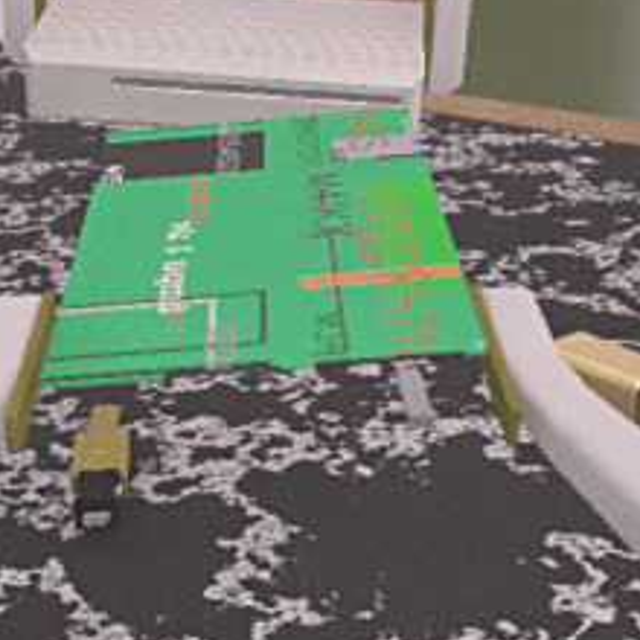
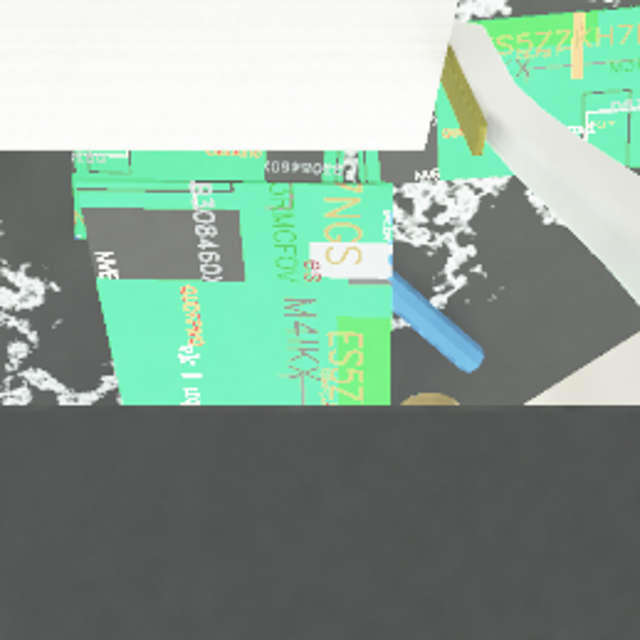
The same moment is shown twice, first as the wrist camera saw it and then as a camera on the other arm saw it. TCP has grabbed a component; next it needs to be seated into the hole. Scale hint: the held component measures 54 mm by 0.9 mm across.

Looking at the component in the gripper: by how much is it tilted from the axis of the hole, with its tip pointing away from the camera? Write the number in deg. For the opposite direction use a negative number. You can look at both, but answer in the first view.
8
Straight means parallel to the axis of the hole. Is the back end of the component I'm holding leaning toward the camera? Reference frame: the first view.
Yes.
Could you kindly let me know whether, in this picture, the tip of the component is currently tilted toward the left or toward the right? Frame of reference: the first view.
The tip is tilted toward the left.
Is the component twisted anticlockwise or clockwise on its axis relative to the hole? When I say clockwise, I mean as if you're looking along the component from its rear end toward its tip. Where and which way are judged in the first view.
anticlockwise
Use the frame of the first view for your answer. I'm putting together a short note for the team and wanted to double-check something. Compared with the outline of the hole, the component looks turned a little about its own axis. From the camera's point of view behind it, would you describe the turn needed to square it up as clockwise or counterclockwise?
Clockwise
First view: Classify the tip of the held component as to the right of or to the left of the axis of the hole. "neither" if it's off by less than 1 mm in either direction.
right
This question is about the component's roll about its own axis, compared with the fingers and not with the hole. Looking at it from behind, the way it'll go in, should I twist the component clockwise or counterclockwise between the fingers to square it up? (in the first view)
clockwise
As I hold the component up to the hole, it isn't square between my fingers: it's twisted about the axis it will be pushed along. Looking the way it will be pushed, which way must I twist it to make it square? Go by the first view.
Clockwise
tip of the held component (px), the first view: (258, 121)
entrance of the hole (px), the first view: (256, 91)
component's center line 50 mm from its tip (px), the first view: (260, 240)
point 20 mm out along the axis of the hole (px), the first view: (244, 141)
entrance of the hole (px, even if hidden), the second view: (223, 134)
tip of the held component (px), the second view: (230, 181)
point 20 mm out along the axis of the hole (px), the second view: (220, 213)
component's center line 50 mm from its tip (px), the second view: (249, 369)
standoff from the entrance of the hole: 11.7 mm
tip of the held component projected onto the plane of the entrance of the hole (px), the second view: (232, 134)
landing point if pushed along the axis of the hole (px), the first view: (264, 93)
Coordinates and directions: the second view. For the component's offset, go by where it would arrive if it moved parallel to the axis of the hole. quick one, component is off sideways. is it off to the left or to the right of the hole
to the right
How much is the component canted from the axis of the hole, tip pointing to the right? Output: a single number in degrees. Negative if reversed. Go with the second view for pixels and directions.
-6
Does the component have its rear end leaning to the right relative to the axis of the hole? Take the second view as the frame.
yes
